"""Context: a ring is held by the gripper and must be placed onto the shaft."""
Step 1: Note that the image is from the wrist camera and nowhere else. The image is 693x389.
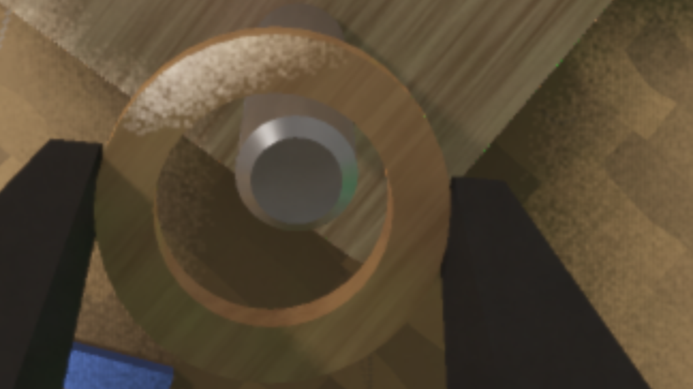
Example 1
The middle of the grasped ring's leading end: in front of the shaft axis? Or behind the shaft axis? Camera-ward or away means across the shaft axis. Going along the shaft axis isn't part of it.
In front
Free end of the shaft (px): (296, 180)
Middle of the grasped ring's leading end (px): (272, 196)
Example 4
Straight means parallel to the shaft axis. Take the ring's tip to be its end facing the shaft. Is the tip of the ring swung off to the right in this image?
No.
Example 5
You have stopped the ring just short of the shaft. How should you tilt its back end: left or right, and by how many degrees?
Left, 3°
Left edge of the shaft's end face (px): (250, 178)
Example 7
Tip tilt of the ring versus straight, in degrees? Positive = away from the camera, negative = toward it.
+6°
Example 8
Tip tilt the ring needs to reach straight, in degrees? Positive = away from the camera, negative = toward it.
-6°
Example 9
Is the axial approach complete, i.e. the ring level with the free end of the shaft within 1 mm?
No
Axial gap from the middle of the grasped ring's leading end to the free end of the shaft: 17.5 mm
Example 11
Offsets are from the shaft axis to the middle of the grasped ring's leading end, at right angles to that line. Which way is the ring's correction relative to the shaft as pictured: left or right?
Right
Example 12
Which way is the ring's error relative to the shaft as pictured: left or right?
Left
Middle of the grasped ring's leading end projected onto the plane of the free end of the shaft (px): (276, 133)
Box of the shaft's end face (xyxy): [250, 137, 342, 223]
